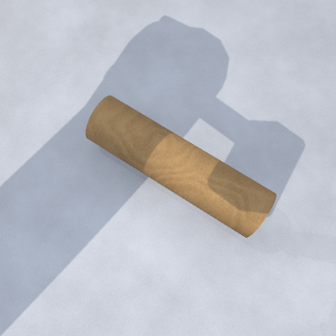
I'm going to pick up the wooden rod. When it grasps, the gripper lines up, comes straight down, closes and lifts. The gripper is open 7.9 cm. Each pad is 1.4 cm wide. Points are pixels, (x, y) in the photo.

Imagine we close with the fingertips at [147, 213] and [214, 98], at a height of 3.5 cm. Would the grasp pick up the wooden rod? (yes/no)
no
